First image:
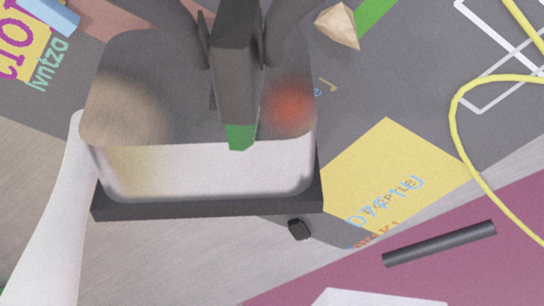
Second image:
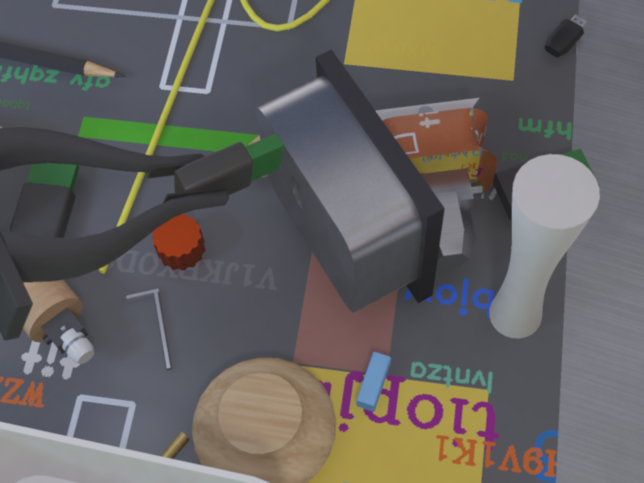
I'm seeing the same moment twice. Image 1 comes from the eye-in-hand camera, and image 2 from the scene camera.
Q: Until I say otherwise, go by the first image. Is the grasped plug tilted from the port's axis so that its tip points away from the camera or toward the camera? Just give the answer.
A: Away

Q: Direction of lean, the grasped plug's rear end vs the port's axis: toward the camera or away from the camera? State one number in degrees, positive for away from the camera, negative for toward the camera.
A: -6

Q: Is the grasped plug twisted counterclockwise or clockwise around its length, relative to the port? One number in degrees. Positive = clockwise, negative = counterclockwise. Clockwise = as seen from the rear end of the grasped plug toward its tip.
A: 9

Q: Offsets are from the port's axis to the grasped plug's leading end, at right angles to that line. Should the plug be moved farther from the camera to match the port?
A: Yes

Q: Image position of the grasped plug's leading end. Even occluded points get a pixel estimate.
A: (245, 126)

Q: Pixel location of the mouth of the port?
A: (221, 89)

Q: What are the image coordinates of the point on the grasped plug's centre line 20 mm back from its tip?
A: (241, 86)

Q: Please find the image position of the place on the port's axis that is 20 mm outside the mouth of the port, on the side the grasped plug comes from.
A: (215, 46)

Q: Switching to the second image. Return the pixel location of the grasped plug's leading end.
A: (277, 149)

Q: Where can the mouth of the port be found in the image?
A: (296, 191)

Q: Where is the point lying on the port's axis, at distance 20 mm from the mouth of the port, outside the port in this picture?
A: (256, 211)

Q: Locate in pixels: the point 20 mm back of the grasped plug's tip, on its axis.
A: (236, 168)

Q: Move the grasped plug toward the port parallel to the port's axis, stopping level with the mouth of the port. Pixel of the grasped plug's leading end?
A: (282, 147)

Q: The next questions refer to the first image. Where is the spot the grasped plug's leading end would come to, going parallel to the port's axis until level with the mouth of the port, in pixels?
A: (246, 130)
